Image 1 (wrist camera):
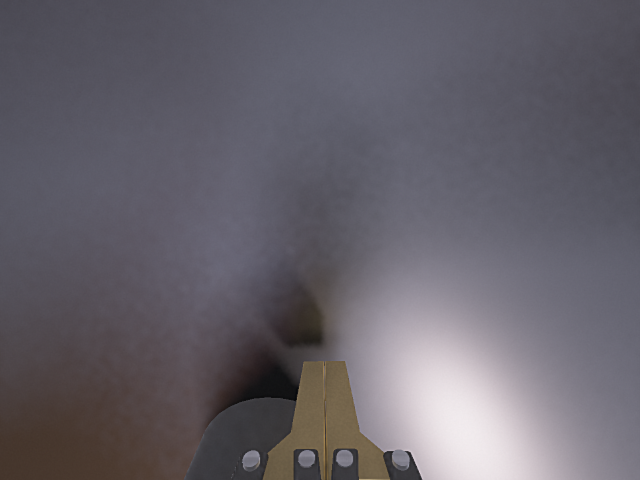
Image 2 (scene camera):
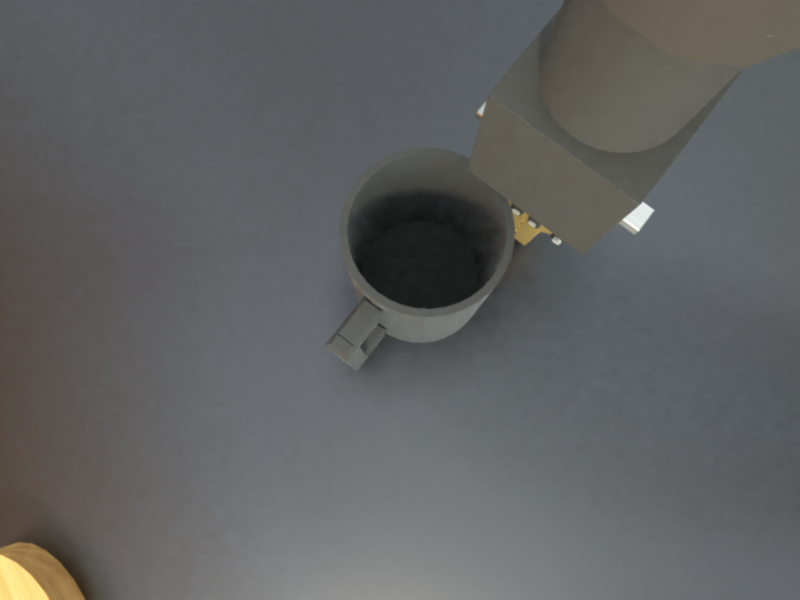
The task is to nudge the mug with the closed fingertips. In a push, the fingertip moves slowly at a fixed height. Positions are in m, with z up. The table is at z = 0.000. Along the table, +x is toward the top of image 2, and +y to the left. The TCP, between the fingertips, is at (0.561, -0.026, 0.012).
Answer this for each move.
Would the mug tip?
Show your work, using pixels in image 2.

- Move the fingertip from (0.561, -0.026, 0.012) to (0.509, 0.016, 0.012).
Center of mass: (414, 270)
Path: (521, 225) to (450, 314)
The push is 0.012 m up, and the edge of the base is 0.031 m past the center of mass.
Tipping takes table friction over about 2.6, and most tables have less.
Answer: No.
